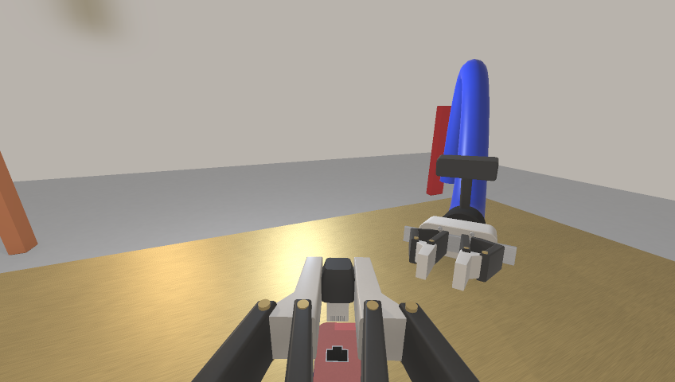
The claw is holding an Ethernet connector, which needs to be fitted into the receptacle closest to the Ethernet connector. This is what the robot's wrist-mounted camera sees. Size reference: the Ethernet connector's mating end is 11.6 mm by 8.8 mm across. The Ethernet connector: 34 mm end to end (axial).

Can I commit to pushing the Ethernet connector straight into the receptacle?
Yes. It's lined up and straight, so slide it straight in.
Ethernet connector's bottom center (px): [337, 316]
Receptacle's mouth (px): [337, 355]
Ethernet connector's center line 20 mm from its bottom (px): [337, 286]
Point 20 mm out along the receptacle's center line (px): [337, 328]
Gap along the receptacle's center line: 28 mm
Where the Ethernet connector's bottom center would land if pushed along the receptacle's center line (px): [337, 355]
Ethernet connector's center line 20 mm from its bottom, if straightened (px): [337, 286]
